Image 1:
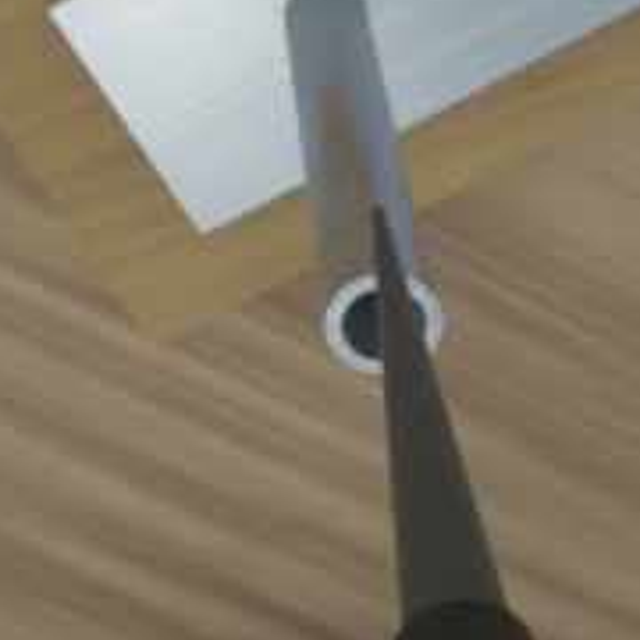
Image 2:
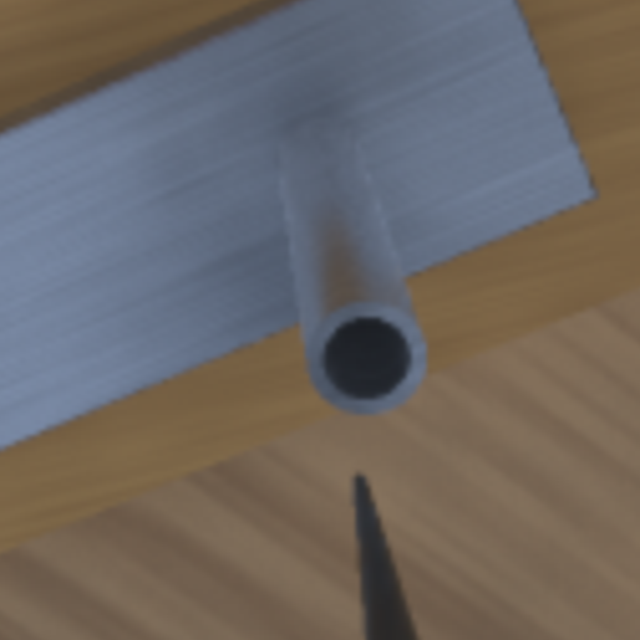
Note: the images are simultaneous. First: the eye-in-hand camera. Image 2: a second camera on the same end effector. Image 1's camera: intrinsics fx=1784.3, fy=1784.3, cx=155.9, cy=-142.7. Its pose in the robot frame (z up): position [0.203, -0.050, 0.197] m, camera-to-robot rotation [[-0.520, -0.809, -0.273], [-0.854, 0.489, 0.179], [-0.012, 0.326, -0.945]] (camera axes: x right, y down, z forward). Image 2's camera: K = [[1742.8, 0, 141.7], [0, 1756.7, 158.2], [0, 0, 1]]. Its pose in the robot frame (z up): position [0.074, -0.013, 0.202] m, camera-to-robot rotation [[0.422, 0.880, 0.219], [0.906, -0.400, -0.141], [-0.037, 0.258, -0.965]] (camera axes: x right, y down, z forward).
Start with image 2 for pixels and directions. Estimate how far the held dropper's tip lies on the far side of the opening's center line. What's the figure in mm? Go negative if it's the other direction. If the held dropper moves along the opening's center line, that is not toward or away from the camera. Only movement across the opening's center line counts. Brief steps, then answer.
Image 2: leading end at x=359, y=480, opening at x=366, y=358
Image 1: leading end at x=377, y=213, opening at x=384, y=324
Let g be the gap along the axis, d the offset away from image 2's camera, and s the offset to the right in image 2
s ≈ -2.5 mm
In image 2 it looks 9.2 mm out along the axis: 0.37 g + 0.93 d + 0.02 s = 9.2
In image 1 it looks -8.3 mm out along the axis: 0.56 g - 0.82 d + 0.11 s = -8.3
Solving: g = 0.1 mm, d = 9.9 mm
Answer: +9.9

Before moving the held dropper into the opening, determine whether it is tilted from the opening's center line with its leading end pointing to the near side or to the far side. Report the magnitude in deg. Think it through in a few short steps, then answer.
Leading end at x=359, y=480
10 mm back along its center line: x=372, y=545
If it were straight, that would be at x=371, y=540
The difference has a component of 4.7 px to the far side
At about 12.47 px/mm, that's 4.7 / 12.47 = 0.4 mm
Its rear end leans asin(0.4 / 10) = 2° that way, so its leading end points to the near side
Answer: 2° to the near side
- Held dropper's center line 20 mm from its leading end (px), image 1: x=405, y=358
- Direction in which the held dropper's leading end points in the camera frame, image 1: [0.03, -0.29, 0.96]
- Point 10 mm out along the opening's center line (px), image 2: x=378, y=410
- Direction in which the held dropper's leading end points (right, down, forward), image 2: [0.03, -0.29, 0.96]
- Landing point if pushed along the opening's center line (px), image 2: x=359, y=480
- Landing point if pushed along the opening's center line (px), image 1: x=377, y=212
